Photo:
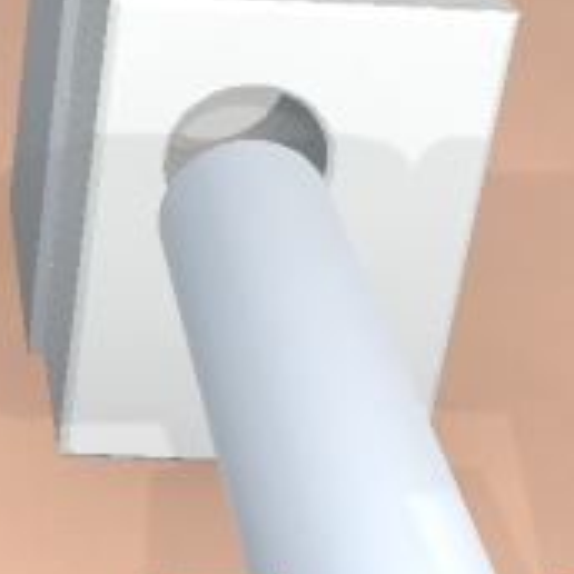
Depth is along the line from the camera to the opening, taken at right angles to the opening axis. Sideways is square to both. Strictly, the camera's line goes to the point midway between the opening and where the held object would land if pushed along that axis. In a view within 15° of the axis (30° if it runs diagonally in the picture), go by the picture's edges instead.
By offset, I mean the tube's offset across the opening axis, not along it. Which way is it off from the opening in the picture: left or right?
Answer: Left
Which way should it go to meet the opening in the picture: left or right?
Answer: Right
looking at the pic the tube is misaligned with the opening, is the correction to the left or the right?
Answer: to the right
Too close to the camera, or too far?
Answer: Too close.
